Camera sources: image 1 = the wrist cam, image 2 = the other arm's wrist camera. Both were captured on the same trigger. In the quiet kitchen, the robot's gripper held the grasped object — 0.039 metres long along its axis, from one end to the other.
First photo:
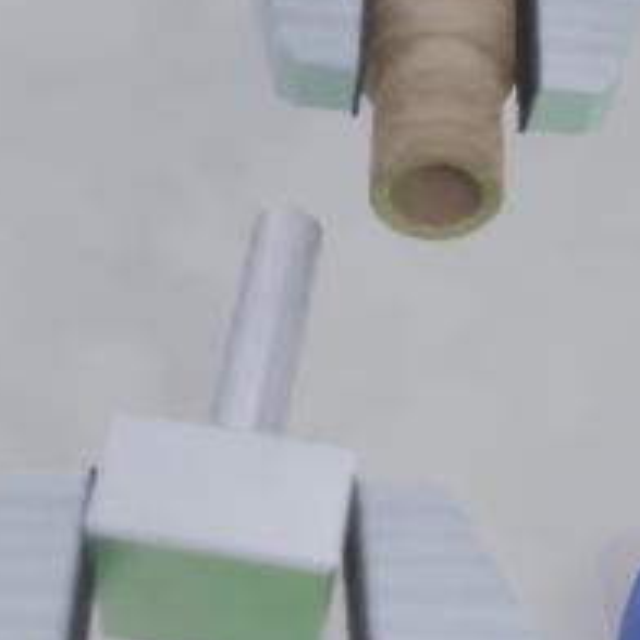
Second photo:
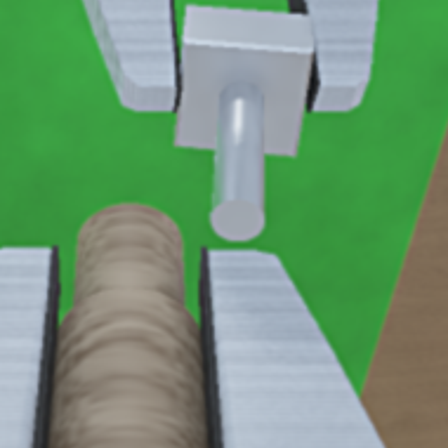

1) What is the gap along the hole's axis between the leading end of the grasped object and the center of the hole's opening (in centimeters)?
0.55 cm
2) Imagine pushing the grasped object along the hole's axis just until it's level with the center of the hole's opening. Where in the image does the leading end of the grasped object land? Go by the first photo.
[292, 188]
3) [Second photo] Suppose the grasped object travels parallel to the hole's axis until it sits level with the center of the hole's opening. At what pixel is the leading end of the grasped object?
[241, 248]
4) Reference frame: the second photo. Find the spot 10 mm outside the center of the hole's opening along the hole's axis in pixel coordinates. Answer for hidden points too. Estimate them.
[130, 194]
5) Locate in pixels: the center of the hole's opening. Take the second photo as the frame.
[129, 243]
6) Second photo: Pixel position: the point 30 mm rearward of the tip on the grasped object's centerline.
[241, 94]
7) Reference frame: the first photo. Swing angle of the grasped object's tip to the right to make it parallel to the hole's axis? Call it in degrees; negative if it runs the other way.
-5
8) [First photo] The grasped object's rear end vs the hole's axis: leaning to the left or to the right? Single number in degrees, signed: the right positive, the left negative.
-5
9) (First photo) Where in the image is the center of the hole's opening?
[436, 198]
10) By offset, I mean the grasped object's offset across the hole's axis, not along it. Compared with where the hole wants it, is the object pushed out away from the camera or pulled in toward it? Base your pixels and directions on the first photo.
Pulled in
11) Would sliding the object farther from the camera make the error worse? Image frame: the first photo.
No
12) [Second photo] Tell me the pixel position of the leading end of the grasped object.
[237, 220]
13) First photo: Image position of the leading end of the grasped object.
[288, 232]
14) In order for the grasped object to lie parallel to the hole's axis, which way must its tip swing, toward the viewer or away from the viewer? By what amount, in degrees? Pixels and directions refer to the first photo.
toward, 1°
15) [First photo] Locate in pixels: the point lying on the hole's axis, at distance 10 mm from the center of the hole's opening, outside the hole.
[435, 280]
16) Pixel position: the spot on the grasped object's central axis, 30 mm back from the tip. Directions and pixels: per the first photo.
[229, 505]
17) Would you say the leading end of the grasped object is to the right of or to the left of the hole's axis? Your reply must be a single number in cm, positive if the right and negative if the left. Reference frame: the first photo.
-1.36
